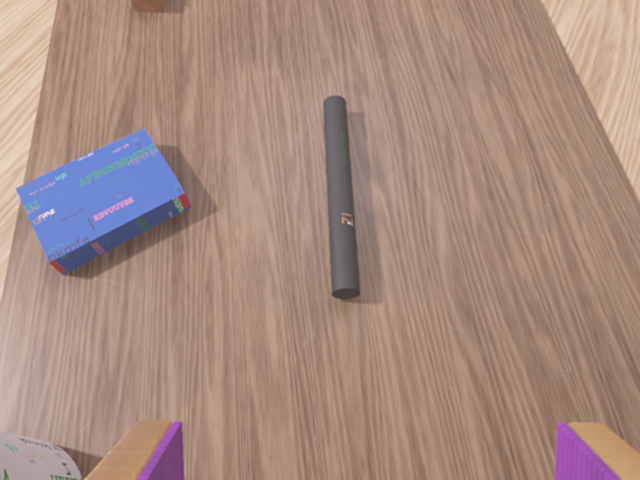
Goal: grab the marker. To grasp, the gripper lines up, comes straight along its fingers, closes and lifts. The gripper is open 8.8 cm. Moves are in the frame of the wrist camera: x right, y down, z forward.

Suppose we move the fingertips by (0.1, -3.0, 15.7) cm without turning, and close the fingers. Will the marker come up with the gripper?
No

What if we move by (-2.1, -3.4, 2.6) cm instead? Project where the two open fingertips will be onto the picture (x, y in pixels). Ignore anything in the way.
(136, 302) and (441, 302)

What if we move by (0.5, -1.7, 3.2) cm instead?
(230, 356) and (523, 357)

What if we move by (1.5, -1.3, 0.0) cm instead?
(245, 403) and (616, 405)
